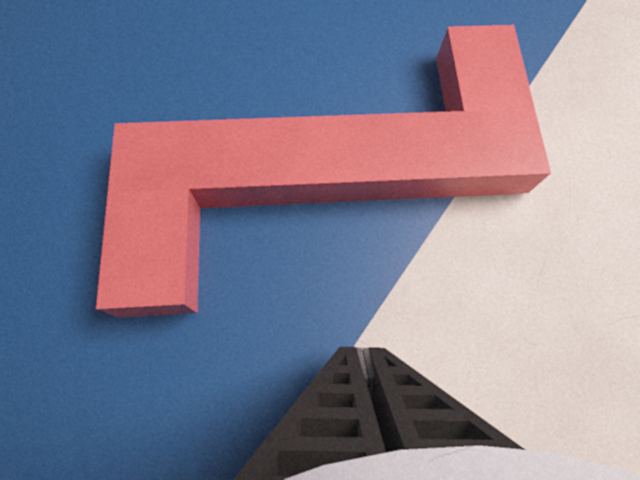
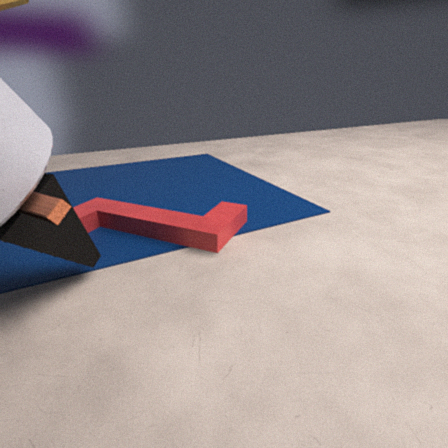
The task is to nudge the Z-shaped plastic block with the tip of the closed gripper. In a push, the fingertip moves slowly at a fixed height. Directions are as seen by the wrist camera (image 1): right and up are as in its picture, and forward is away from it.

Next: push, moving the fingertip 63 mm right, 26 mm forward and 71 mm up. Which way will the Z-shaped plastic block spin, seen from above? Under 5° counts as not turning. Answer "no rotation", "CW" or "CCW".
CCW
